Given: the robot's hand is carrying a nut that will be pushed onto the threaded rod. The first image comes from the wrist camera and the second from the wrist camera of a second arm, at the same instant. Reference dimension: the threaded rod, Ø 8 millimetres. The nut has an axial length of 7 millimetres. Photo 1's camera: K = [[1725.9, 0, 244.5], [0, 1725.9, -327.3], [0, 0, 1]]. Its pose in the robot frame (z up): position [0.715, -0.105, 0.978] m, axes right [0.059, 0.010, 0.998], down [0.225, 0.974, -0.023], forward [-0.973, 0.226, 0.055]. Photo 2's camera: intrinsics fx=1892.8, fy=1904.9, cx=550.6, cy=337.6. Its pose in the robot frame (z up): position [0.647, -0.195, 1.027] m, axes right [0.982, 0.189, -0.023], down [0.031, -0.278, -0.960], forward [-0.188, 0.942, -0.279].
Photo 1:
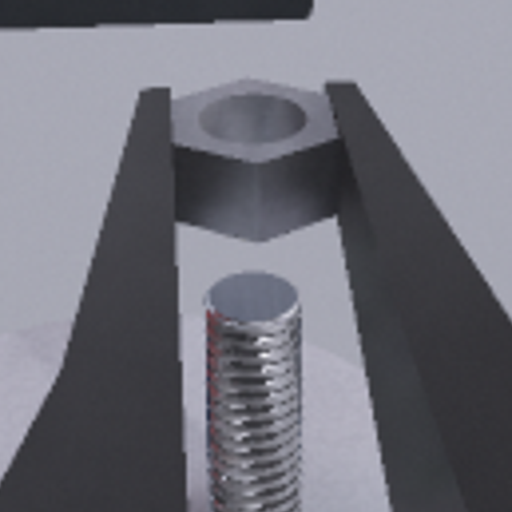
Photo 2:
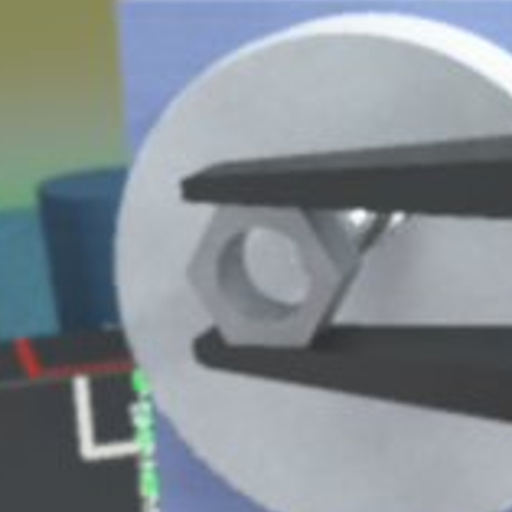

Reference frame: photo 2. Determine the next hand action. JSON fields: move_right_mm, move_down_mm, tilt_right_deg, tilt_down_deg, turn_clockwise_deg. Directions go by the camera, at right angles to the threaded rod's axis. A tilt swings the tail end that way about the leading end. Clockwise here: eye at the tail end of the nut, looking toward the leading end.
{"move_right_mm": 0.1, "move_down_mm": 0.1, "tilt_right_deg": 0, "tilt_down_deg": 0, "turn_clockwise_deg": 0}
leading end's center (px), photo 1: (253, 197)
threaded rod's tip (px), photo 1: (253, 296)
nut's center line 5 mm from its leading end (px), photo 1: (252, 139)
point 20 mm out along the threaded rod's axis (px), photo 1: (250, 64)
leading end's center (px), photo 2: (288, 257)
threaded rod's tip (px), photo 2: (319, 237)
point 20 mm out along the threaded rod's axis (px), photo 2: (243, 290)
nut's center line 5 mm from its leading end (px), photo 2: (269, 270)
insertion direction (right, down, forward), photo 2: [0.22, -0.28, 0.94]
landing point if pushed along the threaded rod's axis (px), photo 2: (319, 236)
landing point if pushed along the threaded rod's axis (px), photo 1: (254, 295)

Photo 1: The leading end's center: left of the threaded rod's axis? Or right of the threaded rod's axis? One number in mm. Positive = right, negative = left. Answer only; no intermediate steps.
0.1
